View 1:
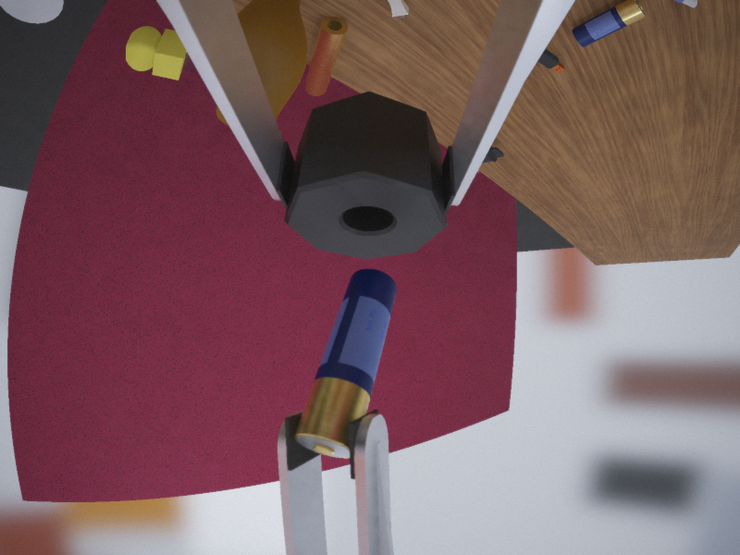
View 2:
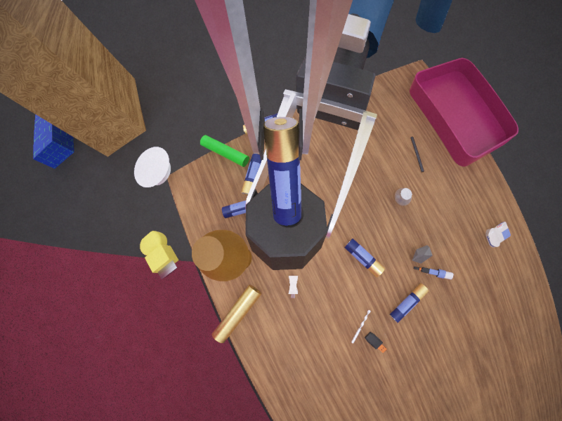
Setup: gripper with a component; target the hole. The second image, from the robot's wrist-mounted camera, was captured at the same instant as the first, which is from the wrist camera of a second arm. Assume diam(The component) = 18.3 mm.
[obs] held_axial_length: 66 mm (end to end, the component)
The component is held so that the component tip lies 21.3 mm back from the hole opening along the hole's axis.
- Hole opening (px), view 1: (367, 222)
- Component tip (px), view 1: (373, 285)
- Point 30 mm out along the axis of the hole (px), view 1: (364, 296)
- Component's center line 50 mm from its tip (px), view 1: (338, 403)
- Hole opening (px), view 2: (288, 213)
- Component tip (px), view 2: (287, 216)
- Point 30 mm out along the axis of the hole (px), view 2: (288, 194)
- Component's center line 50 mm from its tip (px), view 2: (282, 148)
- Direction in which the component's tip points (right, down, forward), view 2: [0.07, 0.75, 0.66]
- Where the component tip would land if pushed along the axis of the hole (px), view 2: (287, 228)
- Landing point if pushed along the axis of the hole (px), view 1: (375, 236)
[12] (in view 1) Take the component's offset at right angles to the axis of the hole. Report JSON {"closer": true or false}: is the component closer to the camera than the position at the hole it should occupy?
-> {"closer": false}
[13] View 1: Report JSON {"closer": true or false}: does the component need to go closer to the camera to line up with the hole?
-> {"closer": true}
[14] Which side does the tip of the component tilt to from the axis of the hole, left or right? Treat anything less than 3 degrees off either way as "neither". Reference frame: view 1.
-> Right
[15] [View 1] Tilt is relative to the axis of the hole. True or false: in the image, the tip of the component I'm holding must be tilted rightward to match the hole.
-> False
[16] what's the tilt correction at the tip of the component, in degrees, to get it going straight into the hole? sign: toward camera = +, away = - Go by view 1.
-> +21°
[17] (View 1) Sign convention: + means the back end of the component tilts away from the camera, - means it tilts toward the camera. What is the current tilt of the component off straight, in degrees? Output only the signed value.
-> -21
